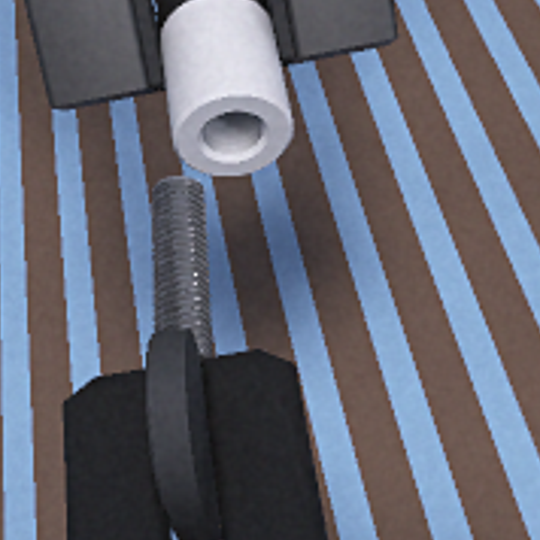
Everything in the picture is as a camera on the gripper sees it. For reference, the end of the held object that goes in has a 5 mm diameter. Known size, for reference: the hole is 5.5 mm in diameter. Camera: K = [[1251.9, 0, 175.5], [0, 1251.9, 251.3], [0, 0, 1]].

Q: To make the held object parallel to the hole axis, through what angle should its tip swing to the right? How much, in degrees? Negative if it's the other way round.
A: -4
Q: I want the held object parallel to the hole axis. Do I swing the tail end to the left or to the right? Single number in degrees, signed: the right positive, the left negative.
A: +4
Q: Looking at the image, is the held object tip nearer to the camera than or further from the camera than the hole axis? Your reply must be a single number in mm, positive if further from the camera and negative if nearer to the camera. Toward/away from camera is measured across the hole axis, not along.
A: +3
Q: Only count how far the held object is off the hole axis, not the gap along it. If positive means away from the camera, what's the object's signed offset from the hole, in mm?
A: +3 mm
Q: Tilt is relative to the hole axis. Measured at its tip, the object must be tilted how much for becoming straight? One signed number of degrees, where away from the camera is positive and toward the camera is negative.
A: +5°
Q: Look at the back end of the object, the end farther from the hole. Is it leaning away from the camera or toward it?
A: Away
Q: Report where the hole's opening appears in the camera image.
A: (233, 137)
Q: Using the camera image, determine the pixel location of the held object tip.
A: (178, 191)
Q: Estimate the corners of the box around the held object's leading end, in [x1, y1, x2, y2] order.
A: [151, 175, 204, 207]
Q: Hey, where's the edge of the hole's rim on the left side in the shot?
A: (203, 141)
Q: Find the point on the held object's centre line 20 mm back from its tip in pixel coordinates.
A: (184, 386)
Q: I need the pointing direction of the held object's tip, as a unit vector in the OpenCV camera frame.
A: [-0.02, -0.82, 0.57]
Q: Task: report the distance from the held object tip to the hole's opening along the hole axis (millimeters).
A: 3
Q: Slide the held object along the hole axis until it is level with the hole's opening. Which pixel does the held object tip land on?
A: (175, 169)
